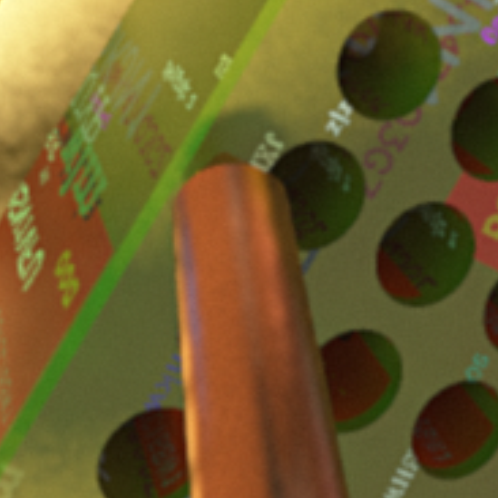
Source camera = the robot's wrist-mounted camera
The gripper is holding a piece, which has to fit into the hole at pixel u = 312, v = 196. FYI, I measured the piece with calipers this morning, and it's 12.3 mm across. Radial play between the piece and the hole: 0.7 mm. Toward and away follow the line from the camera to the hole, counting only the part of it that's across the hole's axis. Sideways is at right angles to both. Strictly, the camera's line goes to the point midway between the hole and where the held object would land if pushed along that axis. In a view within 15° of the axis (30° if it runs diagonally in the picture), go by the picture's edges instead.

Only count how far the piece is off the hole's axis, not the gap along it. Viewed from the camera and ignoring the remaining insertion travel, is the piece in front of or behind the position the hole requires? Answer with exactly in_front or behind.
in_front
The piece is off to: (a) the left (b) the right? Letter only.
a
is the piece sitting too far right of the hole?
no
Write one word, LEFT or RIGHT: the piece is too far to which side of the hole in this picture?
LEFT
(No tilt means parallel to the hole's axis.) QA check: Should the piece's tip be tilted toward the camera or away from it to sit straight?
The tip should be tilted 9° away from the camera.
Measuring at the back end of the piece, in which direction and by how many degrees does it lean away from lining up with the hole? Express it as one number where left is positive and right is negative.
+18°
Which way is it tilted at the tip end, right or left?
right
